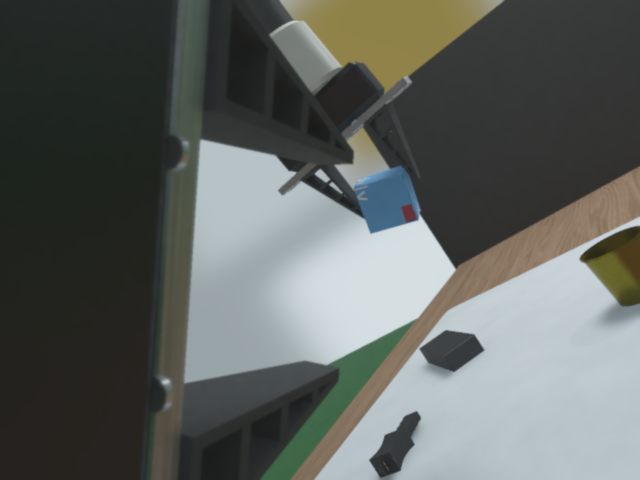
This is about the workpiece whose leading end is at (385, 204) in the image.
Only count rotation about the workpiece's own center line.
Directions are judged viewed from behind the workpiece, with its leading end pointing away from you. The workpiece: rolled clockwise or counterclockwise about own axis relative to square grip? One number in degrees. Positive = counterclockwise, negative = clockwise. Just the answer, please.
+22

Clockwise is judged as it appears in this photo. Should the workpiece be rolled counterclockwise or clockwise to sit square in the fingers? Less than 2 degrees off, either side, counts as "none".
counterclockwise

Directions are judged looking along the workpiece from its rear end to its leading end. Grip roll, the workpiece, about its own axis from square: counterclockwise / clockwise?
counterclockwise

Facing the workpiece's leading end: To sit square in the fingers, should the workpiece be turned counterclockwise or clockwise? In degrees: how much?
counterclockwise, 22 degrees
